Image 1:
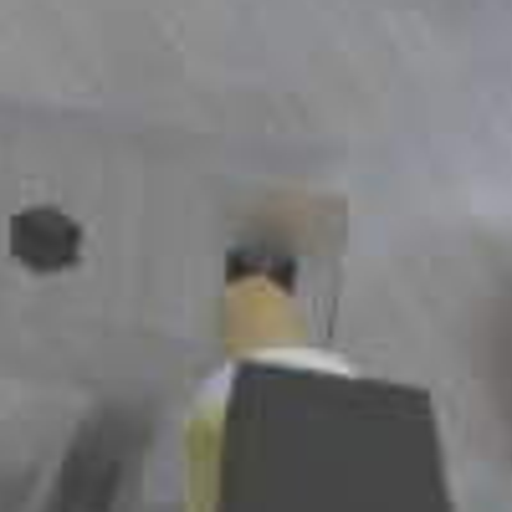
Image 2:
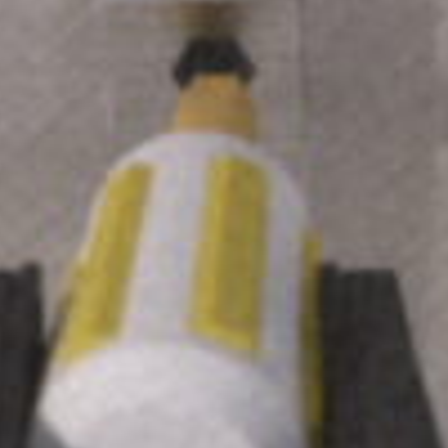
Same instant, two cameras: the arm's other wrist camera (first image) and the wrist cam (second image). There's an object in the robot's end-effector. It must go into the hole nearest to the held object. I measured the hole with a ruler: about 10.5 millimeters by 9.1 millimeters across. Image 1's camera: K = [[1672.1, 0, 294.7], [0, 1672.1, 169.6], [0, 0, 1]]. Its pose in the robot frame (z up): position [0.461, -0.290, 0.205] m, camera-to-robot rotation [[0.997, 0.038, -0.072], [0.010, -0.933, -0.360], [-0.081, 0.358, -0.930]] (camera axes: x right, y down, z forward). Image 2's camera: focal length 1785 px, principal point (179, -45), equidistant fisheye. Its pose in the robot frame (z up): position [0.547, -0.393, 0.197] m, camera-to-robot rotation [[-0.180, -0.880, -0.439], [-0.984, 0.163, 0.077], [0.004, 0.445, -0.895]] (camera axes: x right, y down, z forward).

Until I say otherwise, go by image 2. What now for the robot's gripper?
Swing the object's tail end 4° to the right and 11° further from the camera, pivoting on its tip. Twist it 3° anticlockwise, as seen from its tail end. Then guide it straight in.
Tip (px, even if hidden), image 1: (253, 307)
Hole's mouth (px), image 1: (259, 275)
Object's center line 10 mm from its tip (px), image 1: (261, 341)
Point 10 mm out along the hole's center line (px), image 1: (251, 310)
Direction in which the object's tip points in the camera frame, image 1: [-0.12, -0.32, 0.94]
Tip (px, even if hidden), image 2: (216, 108)
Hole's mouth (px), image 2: (213, 71)
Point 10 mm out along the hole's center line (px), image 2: (215, 115)
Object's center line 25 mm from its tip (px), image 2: (205, 195)
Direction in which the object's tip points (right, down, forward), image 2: [0.07, -0.27, 0.96]
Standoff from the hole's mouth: 9 mm
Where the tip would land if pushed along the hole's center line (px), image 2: (215, 70)
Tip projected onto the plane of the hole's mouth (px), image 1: (260, 277)
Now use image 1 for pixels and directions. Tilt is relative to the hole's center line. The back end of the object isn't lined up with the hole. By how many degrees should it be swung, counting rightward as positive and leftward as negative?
-11°
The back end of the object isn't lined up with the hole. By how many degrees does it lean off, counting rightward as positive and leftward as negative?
+11°
